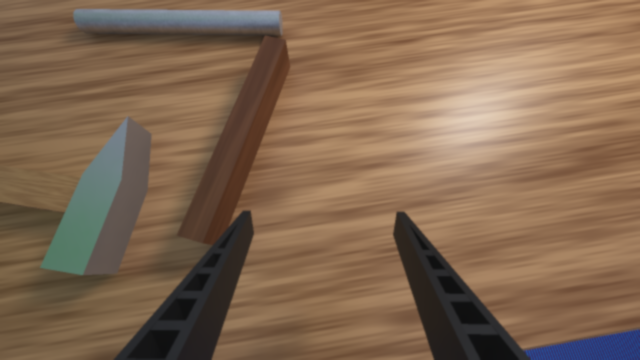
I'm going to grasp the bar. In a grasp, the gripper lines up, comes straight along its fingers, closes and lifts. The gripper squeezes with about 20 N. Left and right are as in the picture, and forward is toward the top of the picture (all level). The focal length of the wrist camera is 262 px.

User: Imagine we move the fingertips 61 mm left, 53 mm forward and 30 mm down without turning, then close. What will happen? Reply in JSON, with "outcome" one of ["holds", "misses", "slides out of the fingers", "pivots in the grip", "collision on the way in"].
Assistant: {"outcome": "misses"}
